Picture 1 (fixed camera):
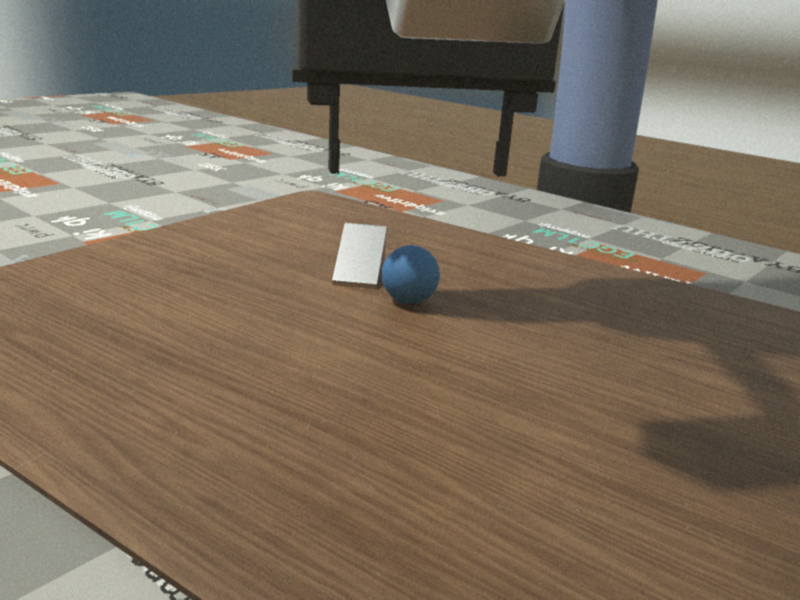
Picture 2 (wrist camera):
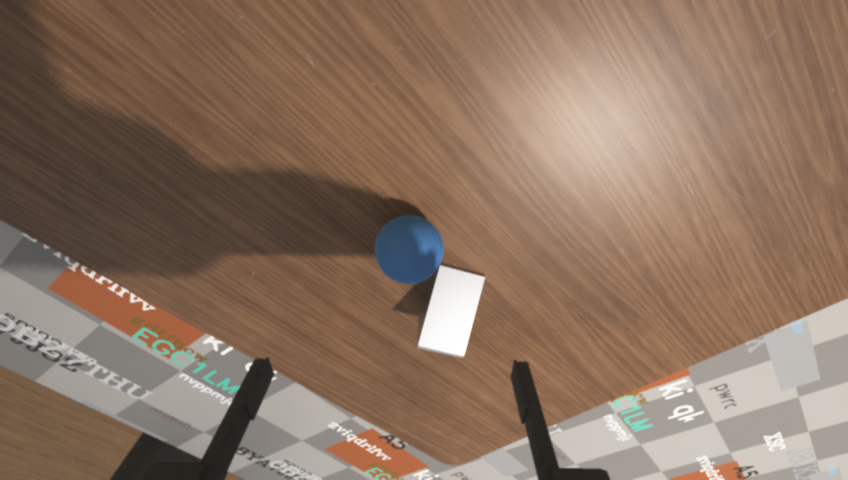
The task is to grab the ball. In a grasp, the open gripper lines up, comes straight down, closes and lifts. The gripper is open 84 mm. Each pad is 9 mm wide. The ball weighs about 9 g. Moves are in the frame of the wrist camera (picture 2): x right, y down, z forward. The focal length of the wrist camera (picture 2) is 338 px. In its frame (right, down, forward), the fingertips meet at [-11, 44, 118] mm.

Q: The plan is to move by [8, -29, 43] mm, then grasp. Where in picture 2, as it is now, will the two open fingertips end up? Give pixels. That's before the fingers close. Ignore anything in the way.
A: [329, 272] and [506, 273]

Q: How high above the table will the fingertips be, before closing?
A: 14 mm

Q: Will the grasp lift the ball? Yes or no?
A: No

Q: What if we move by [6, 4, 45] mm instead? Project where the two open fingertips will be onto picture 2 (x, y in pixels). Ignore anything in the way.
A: [325, 339] and [499, 341]

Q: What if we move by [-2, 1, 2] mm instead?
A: [269, 365] and [506, 367]

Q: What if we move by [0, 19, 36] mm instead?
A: [306, 378] and [491, 380]

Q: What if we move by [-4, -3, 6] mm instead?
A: [267, 351] and [496, 353]

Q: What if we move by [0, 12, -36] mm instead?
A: [204, 471] and [551, 476]

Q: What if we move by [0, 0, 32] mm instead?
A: [304, 338] and [493, 340]

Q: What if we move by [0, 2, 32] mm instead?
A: [304, 343] and [493, 345]

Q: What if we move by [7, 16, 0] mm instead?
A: [291, 412] and [531, 415]
